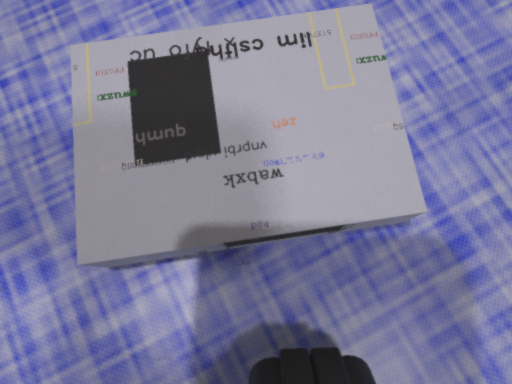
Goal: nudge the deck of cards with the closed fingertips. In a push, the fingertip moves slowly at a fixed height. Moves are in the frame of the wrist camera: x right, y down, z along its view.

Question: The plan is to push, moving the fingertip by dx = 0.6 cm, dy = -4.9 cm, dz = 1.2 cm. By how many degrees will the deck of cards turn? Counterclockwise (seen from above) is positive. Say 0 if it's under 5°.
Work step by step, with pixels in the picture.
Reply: The push goes from (308, 383) to (323, 169).
In the picture, it goes mostly up.
The center of mass is at (238, 135).
The push's line passes right of the center of mass.
Pushing up, right of the center of mass, turns it counterclockwise.
Answer: 22

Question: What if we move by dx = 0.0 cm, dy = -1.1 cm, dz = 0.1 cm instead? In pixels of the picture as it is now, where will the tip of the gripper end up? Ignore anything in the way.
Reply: (308, 333)
